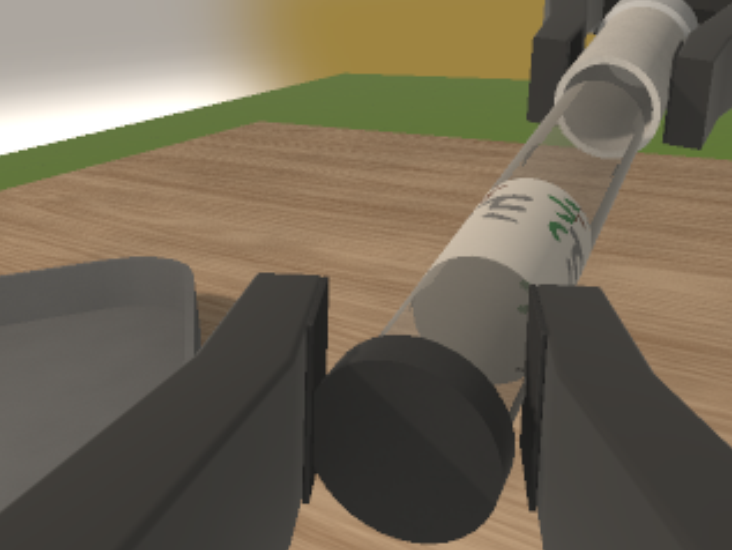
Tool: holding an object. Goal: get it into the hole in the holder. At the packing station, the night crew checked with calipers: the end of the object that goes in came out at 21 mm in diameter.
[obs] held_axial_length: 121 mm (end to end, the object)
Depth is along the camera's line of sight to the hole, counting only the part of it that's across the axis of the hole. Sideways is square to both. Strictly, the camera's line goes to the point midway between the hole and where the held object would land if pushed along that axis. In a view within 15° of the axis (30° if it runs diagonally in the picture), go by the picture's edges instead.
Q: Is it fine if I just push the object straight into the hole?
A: Yes. It's lined up and straight, so guide it straight in.
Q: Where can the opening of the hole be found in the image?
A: (606, 108)
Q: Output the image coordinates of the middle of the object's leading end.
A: (598, 122)
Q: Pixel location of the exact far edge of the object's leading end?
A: (579, 154)
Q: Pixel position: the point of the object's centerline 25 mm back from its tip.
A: (575, 161)
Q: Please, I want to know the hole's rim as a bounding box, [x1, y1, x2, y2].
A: [561, 63, 652, 151]
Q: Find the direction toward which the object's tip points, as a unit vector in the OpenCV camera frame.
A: [0.32, -0.28, 0.90]
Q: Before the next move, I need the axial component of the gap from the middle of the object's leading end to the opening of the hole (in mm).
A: 10.4
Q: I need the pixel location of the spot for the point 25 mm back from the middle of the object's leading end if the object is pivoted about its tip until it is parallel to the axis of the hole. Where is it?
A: (575, 161)
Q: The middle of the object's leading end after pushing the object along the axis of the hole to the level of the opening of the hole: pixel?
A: (607, 108)
